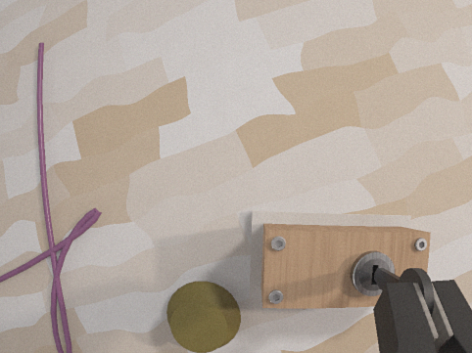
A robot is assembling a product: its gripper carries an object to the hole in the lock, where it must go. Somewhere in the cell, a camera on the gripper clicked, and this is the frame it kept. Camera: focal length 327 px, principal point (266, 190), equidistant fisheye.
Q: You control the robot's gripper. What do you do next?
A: It's lined up and straight, so guide it straight in.
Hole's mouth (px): (374, 274)
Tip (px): (376, 276)
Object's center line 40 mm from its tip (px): (420, 304)
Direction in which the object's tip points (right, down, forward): [-0.04, 0.02, 1.00]
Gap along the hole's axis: 2.2 mm
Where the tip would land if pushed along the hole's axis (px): (375, 274)
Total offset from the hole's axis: 0.1 mm
